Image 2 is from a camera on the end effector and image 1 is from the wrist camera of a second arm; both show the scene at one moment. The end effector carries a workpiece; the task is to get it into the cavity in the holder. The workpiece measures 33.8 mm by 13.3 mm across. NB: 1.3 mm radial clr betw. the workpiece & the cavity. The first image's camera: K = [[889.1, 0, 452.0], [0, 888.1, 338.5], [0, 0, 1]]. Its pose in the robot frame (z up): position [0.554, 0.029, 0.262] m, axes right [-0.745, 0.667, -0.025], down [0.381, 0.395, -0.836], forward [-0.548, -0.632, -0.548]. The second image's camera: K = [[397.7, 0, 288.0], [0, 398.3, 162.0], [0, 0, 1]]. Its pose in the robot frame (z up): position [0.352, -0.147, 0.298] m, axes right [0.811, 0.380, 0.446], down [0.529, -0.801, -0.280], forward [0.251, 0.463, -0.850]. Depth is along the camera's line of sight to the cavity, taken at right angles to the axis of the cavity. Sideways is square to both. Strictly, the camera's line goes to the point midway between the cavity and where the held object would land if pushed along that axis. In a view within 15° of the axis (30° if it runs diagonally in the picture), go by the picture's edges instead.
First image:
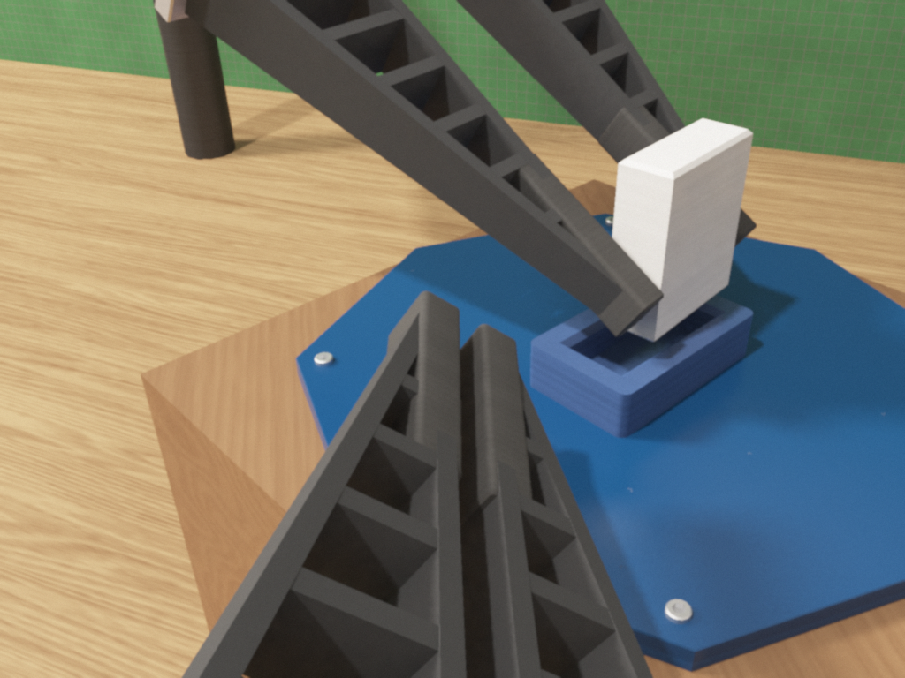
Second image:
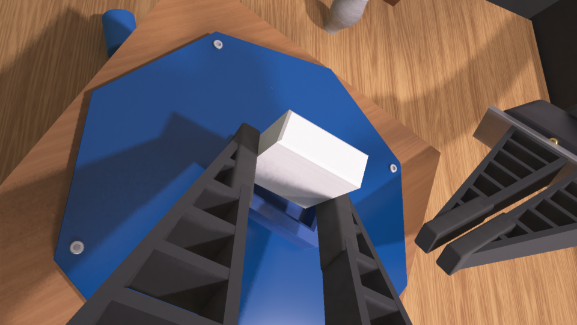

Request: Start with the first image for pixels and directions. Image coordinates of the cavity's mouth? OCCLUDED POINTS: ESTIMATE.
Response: (644, 326)
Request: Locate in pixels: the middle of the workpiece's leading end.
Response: (668, 305)
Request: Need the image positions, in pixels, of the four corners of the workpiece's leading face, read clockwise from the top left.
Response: (611, 324), (681, 274), (721, 288), (652, 341)
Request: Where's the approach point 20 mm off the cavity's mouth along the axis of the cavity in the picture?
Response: (652, 253)
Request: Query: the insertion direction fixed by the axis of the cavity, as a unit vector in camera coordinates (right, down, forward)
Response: [0.02, 0.84, 0.55]
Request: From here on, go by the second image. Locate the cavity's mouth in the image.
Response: (285, 191)
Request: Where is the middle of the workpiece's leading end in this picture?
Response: (275, 178)
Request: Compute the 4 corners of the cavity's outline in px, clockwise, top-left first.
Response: (258, 154), (324, 196), (312, 227), (242, 184)
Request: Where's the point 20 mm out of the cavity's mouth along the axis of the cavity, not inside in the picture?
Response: (307, 179)
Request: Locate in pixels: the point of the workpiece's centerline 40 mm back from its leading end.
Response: (324, 149)
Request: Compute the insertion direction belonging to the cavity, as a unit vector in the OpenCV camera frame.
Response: [-0.45, 0.28, 0.85]
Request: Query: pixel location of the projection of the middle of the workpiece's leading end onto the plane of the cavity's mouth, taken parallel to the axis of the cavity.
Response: (272, 180)
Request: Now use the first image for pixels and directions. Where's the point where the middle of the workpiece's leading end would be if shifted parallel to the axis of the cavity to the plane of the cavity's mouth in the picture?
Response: (666, 317)
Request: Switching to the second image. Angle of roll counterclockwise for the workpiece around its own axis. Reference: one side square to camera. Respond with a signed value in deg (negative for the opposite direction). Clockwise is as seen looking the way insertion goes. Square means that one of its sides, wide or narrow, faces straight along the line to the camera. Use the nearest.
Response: +35.8
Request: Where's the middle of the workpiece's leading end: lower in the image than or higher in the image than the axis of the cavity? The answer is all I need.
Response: higher
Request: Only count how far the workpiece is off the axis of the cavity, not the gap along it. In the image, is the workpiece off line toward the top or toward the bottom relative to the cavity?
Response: Toward the top
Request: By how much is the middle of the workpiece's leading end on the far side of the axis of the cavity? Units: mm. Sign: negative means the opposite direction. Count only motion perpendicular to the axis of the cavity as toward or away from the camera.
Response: -3.2
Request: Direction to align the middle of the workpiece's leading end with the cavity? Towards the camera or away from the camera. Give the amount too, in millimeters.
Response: away, 3.2 mm
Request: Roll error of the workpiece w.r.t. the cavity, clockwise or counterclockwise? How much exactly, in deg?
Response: counterclockwise, 5.3°
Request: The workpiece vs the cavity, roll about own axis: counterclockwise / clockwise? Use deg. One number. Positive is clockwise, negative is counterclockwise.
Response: -5.3
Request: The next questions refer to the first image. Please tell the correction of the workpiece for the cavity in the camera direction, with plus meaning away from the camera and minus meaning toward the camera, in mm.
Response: -5.6 mm
